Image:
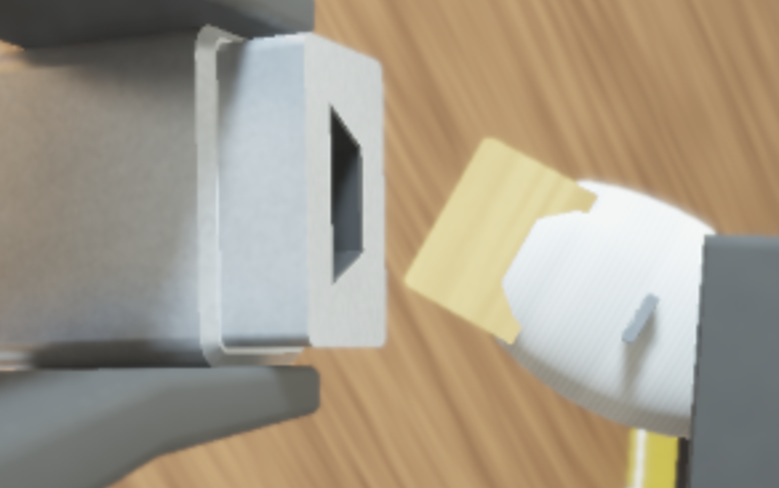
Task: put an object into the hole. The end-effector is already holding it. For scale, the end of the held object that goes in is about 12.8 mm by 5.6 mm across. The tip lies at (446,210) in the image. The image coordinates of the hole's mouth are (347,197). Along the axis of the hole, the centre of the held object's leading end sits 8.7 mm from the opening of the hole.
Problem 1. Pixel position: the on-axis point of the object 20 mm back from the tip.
(679,337)
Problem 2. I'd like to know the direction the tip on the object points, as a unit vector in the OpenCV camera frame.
[-0.85, -0.50, 0.17]
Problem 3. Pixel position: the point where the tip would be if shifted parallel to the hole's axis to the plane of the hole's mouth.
(342,216)
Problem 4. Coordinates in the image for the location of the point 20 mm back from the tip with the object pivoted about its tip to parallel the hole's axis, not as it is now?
(715,193)
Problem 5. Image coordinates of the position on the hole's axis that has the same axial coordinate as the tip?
(450,190)
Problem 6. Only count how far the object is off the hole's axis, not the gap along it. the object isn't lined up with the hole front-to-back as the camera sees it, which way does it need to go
back, away from the camera
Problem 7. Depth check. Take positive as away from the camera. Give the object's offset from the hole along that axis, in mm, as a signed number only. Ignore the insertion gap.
-1
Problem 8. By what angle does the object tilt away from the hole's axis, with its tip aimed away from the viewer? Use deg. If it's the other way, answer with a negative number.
-13.7
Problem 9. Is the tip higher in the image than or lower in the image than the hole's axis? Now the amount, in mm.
lower, 2 mm
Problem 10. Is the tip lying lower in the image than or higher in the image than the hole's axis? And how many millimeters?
lower, 2 mm
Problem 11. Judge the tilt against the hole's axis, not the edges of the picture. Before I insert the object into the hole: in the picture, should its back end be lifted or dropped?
Lifted
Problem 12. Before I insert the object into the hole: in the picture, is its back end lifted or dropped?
Dropped
